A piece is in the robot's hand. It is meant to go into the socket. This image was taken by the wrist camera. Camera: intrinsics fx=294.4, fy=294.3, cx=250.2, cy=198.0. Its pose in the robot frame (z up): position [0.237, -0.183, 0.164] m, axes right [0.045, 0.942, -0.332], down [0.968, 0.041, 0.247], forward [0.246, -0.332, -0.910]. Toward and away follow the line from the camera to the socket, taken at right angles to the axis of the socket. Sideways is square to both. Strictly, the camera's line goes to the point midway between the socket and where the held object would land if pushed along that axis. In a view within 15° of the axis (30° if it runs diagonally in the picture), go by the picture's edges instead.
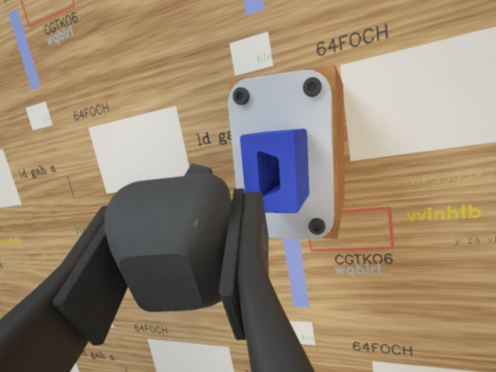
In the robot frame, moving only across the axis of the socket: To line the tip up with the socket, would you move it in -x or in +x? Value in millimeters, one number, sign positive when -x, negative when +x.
1.7

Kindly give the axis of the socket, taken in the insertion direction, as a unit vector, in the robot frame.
[0.00, 0.00, -1.00]

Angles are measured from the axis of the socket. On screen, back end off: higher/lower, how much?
Lower, 21°

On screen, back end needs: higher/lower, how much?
Higher, 21°

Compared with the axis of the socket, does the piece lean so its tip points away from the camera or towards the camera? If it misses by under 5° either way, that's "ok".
away

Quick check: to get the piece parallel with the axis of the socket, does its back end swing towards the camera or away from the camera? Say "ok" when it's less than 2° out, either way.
away

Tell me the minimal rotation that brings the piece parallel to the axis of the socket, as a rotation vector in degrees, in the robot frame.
[15, -16, 0]

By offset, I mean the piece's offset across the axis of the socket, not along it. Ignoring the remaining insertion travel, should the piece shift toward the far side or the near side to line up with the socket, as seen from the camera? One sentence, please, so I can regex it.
It should shift toward the near side.

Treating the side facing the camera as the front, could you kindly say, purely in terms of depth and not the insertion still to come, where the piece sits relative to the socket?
Behind it
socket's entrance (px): x=268, y=174
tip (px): x=205, y=182
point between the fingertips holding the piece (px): x=187, y=216
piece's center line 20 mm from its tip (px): x=188, y=221
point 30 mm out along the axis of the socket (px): x=225, y=201
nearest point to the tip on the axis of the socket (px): x=264, y=177
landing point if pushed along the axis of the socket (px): x=212, y=179
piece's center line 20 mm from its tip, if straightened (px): x=164, y=199
